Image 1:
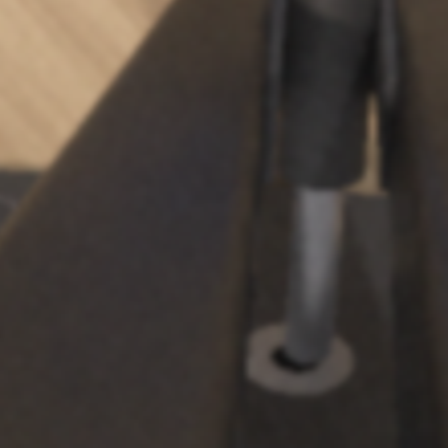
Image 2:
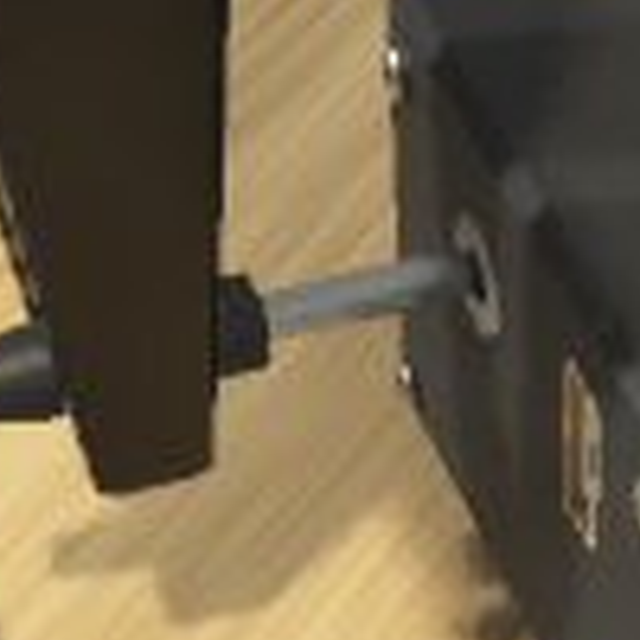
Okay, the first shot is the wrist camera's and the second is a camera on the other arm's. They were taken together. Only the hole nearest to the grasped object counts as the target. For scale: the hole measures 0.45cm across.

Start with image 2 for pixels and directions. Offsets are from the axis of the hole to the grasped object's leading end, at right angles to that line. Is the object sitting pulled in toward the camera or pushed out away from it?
Pushed out away from the camera, 0.8 mm.
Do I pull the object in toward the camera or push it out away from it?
Pull it in toward the camera, 0.8 mm.
